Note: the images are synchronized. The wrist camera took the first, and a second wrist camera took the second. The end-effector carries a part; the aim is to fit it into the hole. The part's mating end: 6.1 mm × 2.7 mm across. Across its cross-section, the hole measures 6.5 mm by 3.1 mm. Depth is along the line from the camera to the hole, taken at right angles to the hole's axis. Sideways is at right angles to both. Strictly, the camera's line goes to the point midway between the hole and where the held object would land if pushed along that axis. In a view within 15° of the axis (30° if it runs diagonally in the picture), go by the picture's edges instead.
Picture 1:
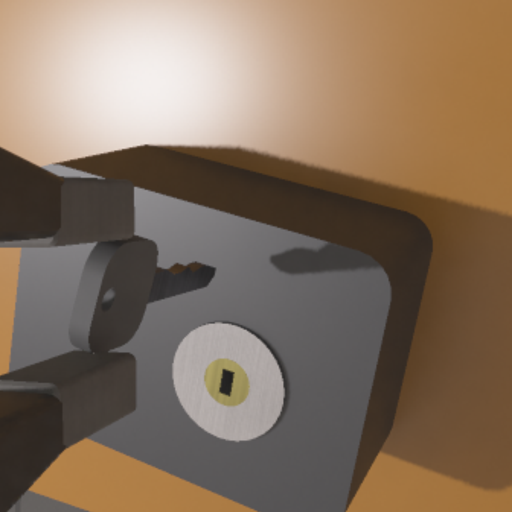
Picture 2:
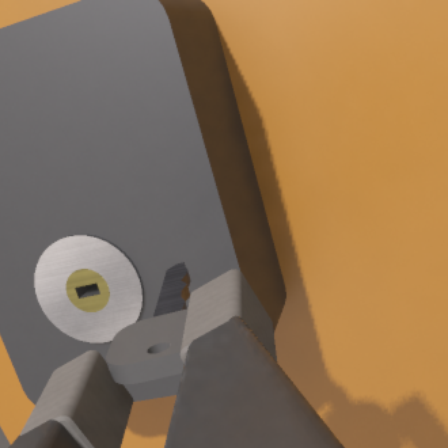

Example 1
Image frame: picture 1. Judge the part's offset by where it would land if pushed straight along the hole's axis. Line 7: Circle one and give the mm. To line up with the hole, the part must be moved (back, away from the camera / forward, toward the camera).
Back, away from the camera, 21.5 mm

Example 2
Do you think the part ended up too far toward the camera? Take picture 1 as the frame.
Yes

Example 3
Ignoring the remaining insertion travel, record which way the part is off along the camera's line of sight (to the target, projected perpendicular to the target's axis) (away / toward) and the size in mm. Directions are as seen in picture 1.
Toward, 21.5 mm

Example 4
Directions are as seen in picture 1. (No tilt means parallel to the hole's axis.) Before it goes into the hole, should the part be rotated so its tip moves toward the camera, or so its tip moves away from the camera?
It should be rotated so its tip moves toward the camera.

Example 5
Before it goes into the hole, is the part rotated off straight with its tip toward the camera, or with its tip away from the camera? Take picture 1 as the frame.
It's rotated with its tip away from the camera.

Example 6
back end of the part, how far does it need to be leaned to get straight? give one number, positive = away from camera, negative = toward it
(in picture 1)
+10°

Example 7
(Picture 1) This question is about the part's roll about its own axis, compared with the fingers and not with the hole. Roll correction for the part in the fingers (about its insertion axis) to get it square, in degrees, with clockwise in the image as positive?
-16°

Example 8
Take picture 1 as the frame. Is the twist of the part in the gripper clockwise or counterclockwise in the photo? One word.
clockwise

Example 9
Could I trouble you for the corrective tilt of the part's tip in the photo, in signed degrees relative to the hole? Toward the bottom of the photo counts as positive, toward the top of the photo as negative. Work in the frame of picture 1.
-5°

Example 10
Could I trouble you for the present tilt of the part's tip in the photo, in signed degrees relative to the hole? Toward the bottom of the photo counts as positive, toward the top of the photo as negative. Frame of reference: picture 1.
+5°

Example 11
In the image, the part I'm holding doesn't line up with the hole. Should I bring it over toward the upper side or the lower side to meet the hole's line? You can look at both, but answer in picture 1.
lower

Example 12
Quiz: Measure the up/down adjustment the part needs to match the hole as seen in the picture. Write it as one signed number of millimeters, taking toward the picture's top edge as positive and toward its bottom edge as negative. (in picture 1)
-23.0 mm
